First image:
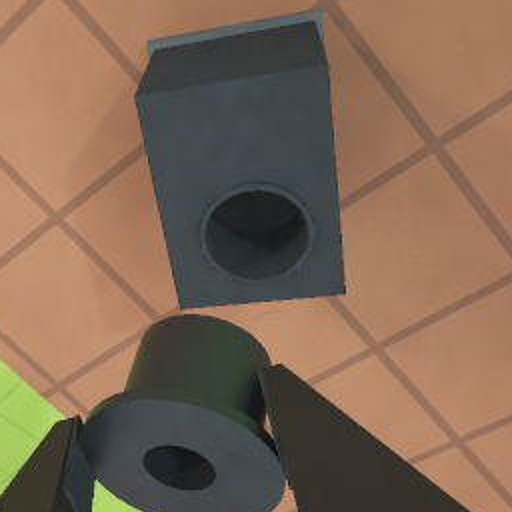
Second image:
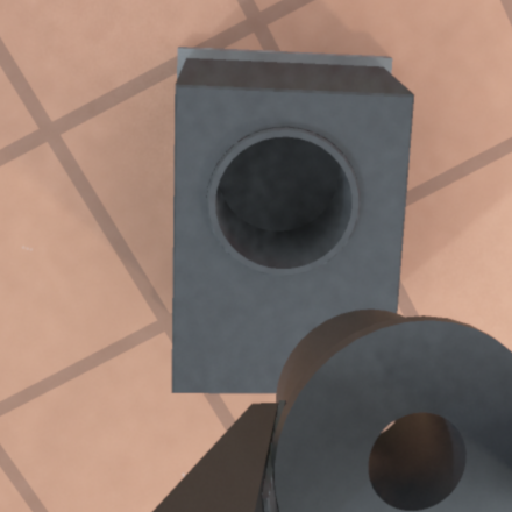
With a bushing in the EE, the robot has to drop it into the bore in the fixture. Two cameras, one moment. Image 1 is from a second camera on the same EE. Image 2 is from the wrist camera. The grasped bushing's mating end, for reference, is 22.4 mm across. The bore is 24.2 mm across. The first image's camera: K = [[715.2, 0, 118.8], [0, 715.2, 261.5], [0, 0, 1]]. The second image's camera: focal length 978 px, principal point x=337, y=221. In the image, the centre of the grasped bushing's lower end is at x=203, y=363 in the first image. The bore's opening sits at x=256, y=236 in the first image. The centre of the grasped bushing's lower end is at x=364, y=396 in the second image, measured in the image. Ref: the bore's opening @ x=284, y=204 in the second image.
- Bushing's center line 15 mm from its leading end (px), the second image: x=401, y=441

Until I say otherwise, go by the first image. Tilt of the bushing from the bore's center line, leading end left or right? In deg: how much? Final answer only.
Right, 6.7°

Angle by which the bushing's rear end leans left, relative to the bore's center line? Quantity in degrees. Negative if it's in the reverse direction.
+6.7
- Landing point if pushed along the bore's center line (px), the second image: x=325, y=253

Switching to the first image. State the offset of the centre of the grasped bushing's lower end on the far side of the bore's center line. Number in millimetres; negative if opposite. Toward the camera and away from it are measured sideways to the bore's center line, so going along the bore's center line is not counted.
-7.6

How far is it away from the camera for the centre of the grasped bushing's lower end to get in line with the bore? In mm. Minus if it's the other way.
+7.6

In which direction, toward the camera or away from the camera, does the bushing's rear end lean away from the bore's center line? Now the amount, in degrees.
Away, 8.6°

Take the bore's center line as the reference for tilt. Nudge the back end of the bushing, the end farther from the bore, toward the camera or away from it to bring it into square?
Toward the camera
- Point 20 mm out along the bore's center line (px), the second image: x=290, y=237
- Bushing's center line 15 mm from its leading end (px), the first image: x=186, y=436

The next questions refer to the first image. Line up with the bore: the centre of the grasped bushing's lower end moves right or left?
Right

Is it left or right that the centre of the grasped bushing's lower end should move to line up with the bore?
Right
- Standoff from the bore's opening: 57.4 mm
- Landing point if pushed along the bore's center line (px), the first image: x=217, y=206
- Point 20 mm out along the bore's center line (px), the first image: x=256, y=282

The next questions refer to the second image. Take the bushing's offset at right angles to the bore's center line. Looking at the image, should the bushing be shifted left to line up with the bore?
Yes

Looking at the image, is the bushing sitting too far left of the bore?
No
